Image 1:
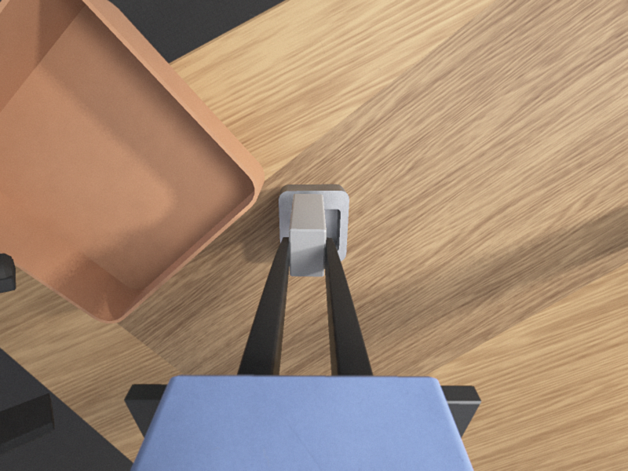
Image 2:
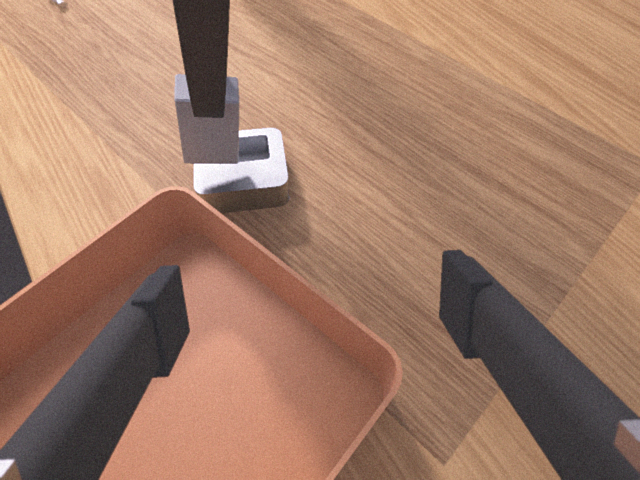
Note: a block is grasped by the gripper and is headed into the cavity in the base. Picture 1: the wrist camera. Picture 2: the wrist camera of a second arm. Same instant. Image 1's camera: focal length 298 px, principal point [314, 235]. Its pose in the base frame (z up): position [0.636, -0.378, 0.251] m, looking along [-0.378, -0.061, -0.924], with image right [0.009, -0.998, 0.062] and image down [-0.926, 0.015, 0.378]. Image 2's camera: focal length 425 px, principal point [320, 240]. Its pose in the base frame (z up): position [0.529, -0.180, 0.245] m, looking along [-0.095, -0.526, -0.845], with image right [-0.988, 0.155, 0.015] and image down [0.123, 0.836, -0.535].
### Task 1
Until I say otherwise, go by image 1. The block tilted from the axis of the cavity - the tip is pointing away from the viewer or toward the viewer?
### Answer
Toward
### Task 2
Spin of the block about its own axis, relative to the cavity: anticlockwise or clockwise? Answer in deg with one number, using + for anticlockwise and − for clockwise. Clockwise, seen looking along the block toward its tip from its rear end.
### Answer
-0.6
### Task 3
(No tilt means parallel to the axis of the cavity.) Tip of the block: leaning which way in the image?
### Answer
Right
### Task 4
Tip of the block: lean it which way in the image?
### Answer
Left
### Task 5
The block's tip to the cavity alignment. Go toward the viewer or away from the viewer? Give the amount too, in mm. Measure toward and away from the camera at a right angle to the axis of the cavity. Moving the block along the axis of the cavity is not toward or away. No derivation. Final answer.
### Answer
Away, 22.0 mm
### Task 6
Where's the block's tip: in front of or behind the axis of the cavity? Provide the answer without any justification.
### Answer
In front
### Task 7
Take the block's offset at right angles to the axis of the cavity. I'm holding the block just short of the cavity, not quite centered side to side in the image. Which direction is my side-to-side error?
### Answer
Leftward.
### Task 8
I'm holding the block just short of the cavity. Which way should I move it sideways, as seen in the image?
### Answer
Right.
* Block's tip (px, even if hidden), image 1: [307, 214]
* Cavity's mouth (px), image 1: [325, 231]
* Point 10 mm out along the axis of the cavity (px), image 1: [326, 235]
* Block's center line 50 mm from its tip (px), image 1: [307, 252]
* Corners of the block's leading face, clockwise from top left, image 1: [294, 194], [321, 194], [320, 233], [295, 233]
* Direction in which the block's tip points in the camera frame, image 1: [-0.01, -0.52, 0.86]
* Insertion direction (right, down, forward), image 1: [-0.06, -0.38, 0.92]
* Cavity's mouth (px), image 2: [242, 149]
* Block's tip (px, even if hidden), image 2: [211, 152]
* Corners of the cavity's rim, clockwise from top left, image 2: [215, 139], [267, 134], [270, 159], [216, 164]
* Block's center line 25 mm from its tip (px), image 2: [209, 124]
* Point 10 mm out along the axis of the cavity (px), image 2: [240, 138]
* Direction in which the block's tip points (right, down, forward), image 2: [-0.17, 0.50, 0.85]
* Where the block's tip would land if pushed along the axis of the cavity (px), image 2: [215, 167]
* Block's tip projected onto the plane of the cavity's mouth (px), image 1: [307, 208]
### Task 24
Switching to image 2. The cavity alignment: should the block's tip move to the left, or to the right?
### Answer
Right
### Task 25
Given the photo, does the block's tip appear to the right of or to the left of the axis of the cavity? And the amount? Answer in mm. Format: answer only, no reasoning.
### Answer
Left, 21.1 mm
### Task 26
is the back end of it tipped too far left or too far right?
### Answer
right
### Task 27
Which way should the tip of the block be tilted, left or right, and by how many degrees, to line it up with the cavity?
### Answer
Right, 8.4 degrees
